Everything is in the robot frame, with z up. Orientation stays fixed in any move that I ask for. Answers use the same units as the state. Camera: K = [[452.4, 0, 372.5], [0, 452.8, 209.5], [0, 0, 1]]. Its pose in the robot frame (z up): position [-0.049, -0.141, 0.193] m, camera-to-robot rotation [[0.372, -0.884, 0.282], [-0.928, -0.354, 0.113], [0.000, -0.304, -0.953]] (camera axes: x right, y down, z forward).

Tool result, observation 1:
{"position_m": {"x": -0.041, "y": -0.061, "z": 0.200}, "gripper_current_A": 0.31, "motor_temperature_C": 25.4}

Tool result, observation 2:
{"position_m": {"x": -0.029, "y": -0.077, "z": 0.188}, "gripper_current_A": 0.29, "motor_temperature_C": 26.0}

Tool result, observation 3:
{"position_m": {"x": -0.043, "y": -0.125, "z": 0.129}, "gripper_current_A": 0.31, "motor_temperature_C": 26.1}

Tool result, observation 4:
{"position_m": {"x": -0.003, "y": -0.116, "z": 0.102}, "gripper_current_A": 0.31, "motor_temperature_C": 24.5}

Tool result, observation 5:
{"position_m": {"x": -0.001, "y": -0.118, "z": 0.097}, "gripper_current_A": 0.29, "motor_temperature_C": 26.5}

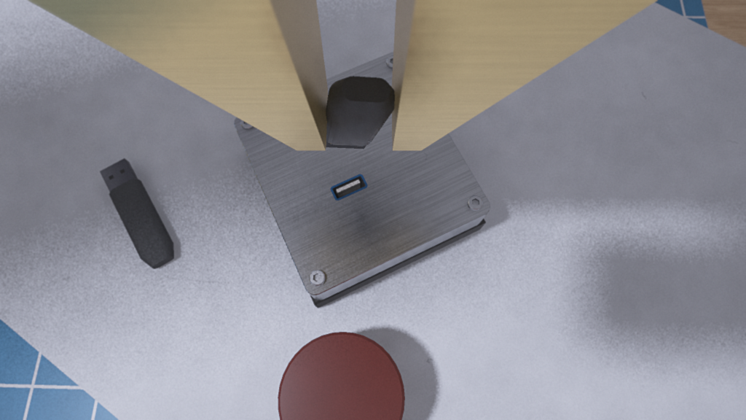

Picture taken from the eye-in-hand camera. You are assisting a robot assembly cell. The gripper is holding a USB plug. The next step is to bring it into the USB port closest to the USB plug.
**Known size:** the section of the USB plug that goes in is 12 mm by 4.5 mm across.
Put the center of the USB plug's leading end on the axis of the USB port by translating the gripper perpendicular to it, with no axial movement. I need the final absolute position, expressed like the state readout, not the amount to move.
{"x": -0.002, "y": -0.118, "z": 0.097}
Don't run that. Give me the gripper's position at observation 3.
{"x": -0.043, "y": -0.125, "z": 0.129}
